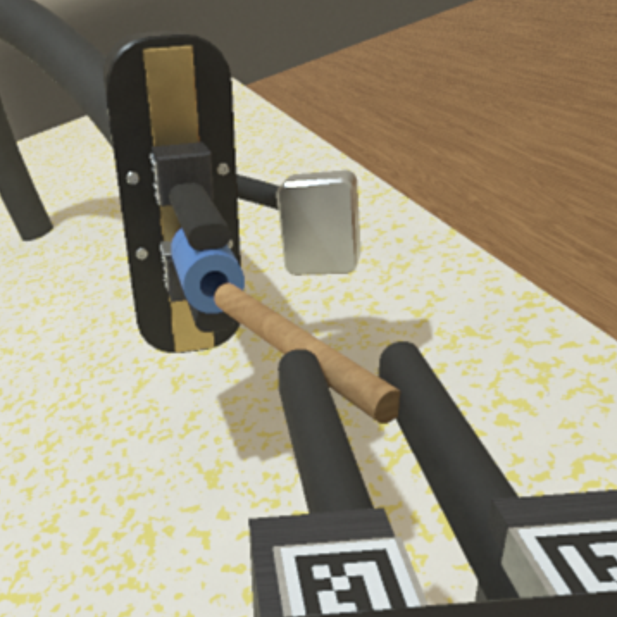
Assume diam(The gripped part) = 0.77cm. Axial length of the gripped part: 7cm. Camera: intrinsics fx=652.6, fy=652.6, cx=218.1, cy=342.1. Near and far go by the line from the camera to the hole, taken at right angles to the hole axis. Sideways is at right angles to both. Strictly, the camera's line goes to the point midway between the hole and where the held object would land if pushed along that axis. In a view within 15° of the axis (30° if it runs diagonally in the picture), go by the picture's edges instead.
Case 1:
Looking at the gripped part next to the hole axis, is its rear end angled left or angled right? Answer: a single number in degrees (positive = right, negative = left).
+17

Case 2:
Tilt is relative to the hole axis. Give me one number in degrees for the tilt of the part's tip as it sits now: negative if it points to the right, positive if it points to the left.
+17°

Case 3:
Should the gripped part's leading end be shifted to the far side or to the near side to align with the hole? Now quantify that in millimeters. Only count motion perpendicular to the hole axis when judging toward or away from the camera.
far side, 6 mm

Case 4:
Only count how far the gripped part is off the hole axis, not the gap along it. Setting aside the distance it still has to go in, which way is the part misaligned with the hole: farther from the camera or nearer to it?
Nearer
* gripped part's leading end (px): (226, 296)
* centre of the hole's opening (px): (214, 284)
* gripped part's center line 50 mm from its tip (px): (330, 367)
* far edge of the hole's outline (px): (220, 296)
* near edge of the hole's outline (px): (208, 271)
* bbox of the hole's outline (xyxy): [199, 270, 228, 298]
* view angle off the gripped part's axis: 34 degrees
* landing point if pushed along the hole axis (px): (212, 267)
